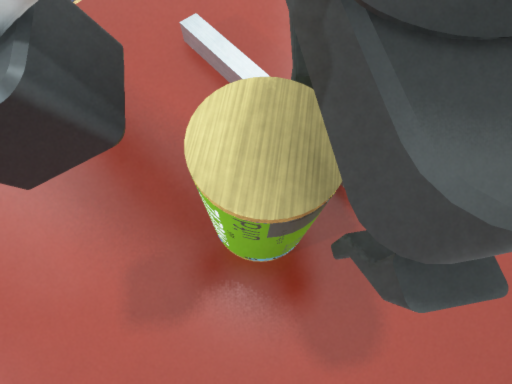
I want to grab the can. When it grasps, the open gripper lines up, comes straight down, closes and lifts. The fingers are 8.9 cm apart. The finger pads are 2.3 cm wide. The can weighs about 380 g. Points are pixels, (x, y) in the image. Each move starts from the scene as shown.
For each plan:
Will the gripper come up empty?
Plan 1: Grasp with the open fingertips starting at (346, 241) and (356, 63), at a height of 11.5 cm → Yes
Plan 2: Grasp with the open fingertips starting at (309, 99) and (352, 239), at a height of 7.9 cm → Yes
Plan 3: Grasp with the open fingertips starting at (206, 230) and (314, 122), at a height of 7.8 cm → No
